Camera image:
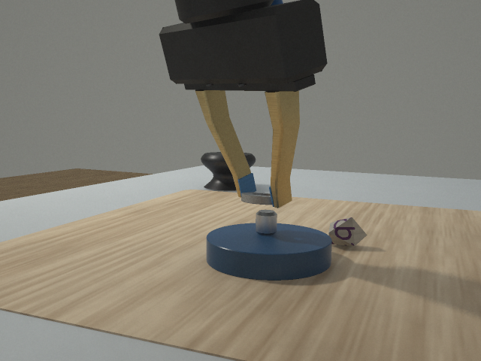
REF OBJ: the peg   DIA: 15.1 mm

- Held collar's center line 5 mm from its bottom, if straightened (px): (264, 195)

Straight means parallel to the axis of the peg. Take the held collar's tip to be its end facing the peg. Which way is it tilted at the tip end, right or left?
left

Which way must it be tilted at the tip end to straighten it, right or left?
right
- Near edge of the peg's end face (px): (266, 212)

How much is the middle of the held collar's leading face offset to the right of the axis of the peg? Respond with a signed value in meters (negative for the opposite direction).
-0.0020

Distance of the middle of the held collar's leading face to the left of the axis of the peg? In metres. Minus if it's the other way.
+0.0020
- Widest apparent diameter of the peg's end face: 16 px
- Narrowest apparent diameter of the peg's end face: 3 px

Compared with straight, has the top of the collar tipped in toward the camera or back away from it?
It has tipped 4 degrees back away from the camera.

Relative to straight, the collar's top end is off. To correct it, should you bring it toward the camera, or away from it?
toward
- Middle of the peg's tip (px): (266, 211)
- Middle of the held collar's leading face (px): (263, 202)
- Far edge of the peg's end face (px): (266, 209)
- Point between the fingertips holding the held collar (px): (264, 198)
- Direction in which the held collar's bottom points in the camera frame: [-0.06, 1.00, 0.06]
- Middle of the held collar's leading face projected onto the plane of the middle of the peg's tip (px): (263, 210)

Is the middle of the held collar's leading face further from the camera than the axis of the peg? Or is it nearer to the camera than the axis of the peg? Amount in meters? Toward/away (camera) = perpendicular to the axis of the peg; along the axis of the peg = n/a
Unclear from this view: probably between 0.0040 m nearer and 0.0110 m further. I'd look again from closer, or from another side.
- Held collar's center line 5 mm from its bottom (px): (264, 195)
